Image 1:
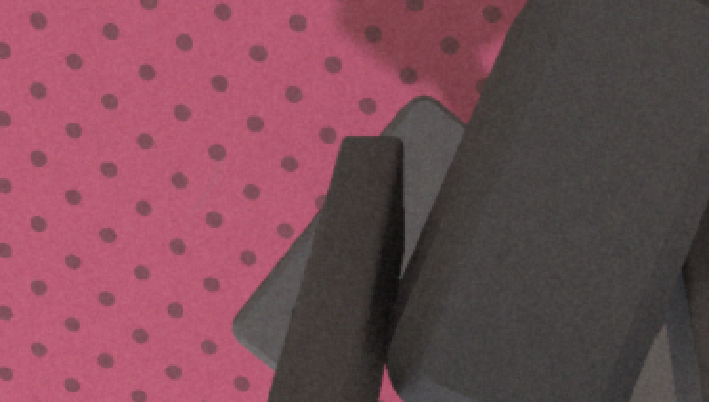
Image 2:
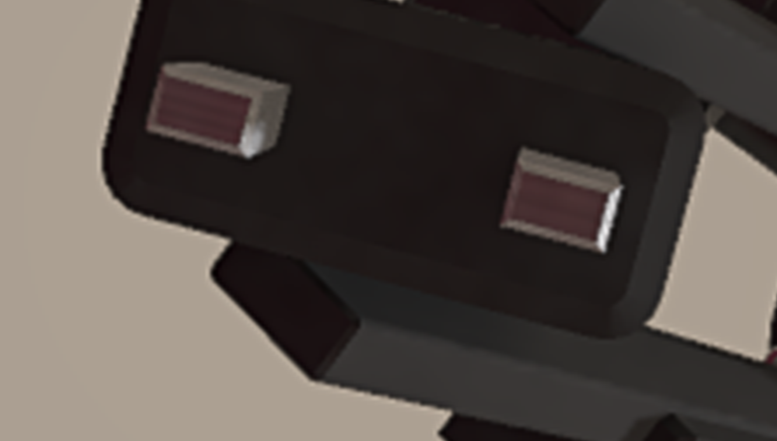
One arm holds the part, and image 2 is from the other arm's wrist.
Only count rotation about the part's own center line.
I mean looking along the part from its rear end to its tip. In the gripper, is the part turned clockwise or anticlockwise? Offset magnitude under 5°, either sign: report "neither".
Clockwise

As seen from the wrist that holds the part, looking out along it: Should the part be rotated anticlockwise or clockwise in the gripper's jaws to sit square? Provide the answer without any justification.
Anticlockwise

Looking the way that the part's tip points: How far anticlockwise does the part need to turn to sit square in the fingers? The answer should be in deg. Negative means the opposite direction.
22

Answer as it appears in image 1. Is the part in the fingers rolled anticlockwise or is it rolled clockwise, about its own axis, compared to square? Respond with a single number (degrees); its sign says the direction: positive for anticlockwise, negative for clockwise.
-22
